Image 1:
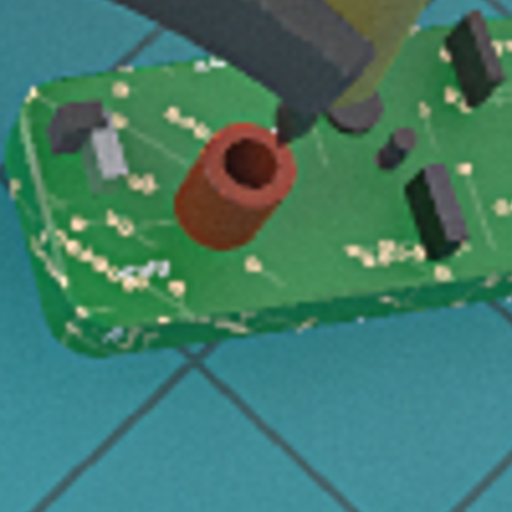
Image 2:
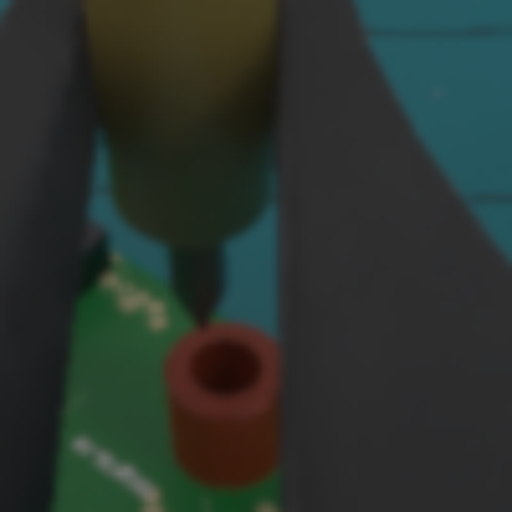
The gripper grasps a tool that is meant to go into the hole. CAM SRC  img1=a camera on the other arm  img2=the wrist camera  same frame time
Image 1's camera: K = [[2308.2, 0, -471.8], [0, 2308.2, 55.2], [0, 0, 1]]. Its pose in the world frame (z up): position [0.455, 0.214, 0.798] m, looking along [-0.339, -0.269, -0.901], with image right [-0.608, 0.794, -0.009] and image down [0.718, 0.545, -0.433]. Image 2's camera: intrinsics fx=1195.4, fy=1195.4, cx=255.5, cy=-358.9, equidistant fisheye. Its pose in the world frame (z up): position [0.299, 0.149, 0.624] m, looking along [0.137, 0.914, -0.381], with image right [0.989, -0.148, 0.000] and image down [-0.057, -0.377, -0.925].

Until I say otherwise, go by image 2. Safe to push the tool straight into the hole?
No. Tilt the tool's top 4° away from the camera, pivoting on its tip. Move the tool 2.1 mm right and 1.5 mm towards the camera. Then guide it straight in.
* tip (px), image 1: [280, 144]
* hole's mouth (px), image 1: [250, 163]
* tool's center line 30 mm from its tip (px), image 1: [340, 31]
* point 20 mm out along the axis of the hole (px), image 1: [295, 99]
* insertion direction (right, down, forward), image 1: [0.01, 0.43, 0.90]
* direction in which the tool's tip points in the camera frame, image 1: [0.05, 0.47, 0.88]
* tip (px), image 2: [201, 328]
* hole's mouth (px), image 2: [225, 367]
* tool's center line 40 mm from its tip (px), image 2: [183, 42]
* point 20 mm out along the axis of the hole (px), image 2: [222, 244]
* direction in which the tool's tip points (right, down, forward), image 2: [0.00, 0.90, 0.44]
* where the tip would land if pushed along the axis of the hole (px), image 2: [203, 355]
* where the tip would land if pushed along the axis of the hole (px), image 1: [269, 159]
